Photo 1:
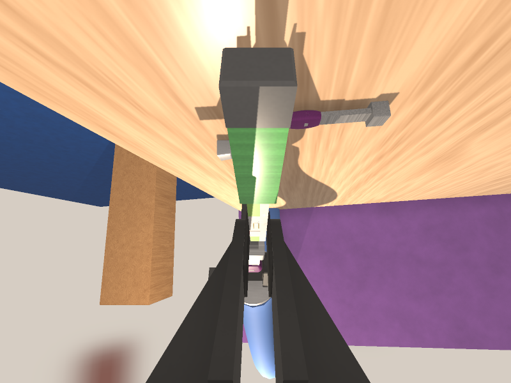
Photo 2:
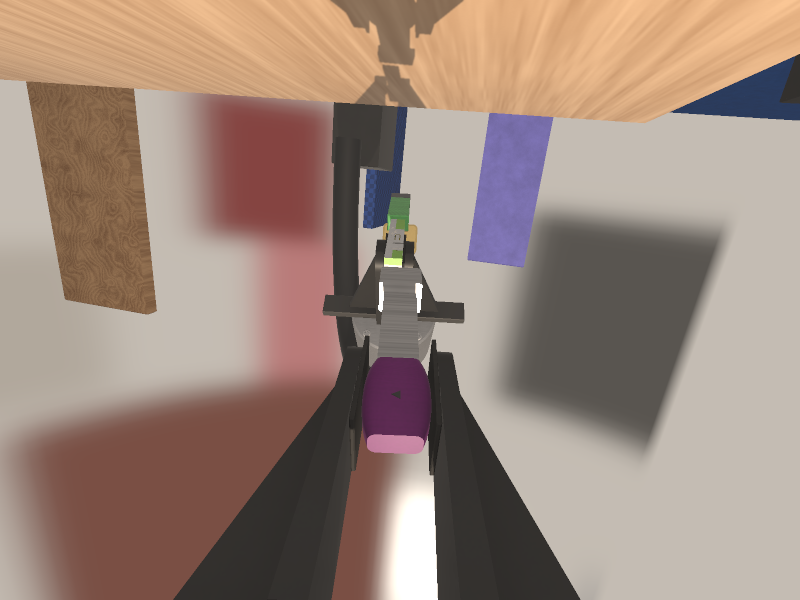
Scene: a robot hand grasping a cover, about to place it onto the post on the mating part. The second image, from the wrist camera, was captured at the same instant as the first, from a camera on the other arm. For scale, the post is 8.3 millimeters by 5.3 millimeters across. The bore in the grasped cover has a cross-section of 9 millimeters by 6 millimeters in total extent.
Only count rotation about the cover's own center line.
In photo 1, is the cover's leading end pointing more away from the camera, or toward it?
toward
